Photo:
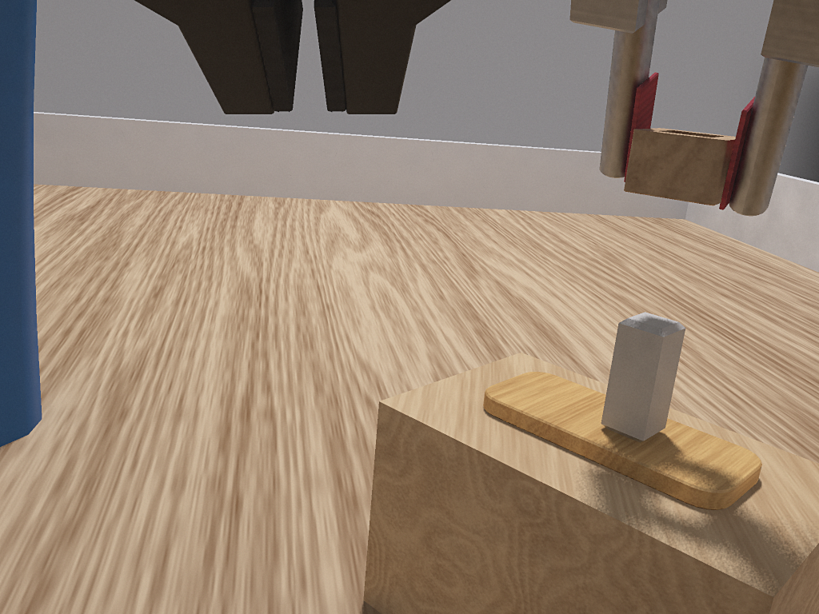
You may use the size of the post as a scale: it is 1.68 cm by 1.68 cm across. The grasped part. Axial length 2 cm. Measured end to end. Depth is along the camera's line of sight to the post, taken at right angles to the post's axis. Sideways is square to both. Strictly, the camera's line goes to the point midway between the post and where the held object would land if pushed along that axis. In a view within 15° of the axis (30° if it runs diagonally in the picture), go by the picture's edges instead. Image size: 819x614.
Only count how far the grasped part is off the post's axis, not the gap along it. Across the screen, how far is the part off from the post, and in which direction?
0.8 mm to the right
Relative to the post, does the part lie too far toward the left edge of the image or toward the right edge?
It lies too far toward the right edge.
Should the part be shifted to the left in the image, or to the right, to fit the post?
It should be shifted to the left.
